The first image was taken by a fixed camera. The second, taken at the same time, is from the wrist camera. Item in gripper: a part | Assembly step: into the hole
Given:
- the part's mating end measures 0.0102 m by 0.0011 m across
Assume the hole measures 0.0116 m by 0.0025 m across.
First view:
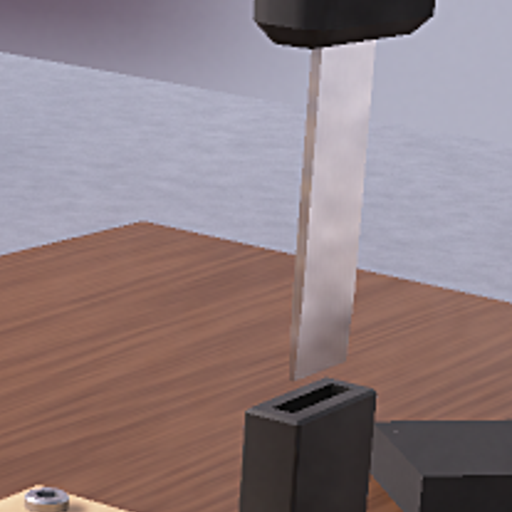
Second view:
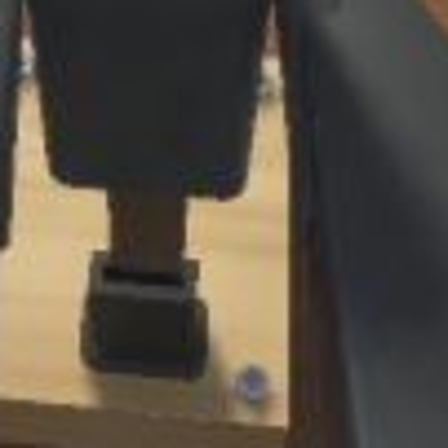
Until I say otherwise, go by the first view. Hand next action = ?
Shift the part 0.5 mm toward the camera. Then slide it straight in.
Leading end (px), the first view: [318, 370]
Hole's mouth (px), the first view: [312, 398]
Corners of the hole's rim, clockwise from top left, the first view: [271, 407], [331, 383], [352, 388], [293, 413]
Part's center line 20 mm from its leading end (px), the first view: [333, 172]
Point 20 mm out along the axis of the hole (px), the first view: [328, 201]
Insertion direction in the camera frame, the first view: [-0.07, 0.95, 0.30]
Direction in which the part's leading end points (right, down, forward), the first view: [-0.07, 0.95, 0.29]
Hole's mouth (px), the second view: [143, 276]
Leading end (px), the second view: [147, 269]
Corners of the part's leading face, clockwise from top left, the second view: [111, 263], [184, 270], [183, 274], [110, 267]
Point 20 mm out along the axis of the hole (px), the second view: [142, 219]
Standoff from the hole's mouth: 2.7 mm
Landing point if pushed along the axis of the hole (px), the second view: [147, 276]
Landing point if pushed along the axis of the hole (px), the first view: [315, 396]
